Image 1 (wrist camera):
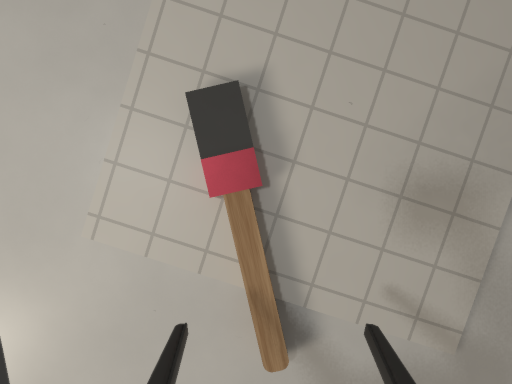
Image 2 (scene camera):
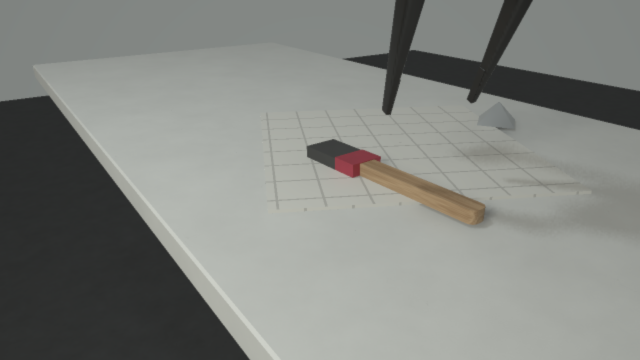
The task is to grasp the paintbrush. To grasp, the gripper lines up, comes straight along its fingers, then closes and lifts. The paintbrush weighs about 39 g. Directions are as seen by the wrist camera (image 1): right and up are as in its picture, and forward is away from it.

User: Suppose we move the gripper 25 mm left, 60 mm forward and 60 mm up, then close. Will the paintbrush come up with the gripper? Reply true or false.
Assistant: false

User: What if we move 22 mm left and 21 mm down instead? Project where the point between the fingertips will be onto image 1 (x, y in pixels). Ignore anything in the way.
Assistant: [227, 375]

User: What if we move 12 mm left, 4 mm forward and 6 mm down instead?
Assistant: [250, 336]

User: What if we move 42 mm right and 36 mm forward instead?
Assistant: [344, 297]

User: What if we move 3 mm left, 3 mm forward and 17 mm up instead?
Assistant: [269, 287]

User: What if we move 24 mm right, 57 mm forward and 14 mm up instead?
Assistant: [306, 264]

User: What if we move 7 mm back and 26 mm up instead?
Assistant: [277, 274]

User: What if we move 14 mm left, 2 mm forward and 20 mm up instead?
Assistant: [245, 282]

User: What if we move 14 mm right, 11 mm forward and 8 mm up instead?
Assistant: [304, 301]
